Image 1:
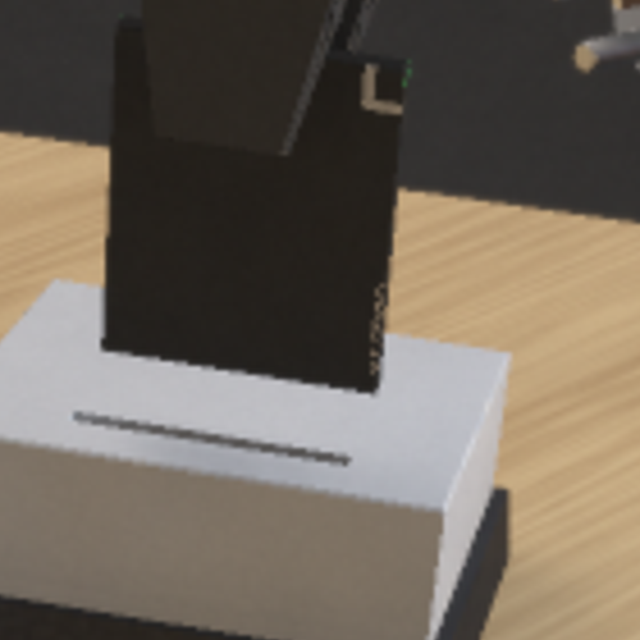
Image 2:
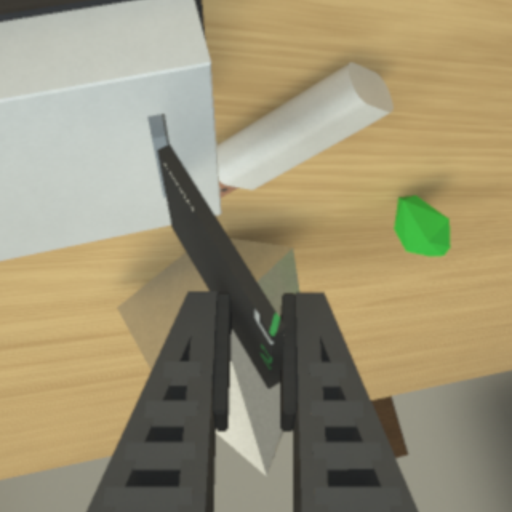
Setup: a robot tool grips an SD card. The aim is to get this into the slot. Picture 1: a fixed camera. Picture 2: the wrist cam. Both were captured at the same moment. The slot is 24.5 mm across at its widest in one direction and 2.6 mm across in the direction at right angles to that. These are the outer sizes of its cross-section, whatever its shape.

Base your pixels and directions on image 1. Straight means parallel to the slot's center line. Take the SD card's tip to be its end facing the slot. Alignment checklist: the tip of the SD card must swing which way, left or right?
left
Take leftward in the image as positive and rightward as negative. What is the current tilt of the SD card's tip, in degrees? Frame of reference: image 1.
-2.4°
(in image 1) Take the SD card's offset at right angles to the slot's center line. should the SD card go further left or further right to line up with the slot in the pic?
further left
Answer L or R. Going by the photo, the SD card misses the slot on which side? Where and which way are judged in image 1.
R
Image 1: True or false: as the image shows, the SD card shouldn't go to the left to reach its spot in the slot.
False
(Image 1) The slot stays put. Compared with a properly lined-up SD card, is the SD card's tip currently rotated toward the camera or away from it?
The tip is rotated 16.5° away from the camera.
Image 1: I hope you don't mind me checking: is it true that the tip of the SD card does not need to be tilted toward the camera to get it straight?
No
